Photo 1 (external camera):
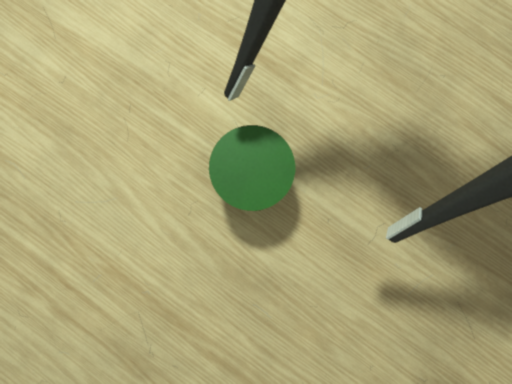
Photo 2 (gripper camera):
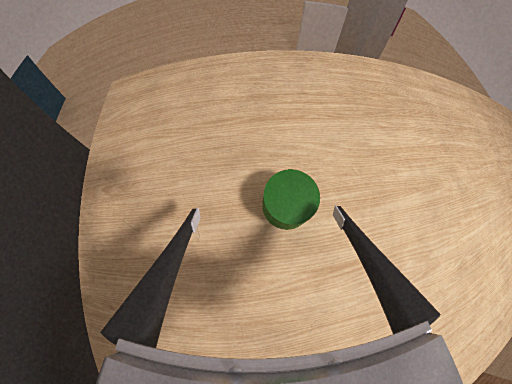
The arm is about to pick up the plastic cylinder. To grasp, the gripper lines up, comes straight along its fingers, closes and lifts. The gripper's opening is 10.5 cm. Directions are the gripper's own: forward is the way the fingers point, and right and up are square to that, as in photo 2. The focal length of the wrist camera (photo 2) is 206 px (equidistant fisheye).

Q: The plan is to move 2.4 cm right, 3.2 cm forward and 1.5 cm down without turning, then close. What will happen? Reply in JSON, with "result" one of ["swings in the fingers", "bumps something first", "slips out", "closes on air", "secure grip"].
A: {"result": "secure grip"}
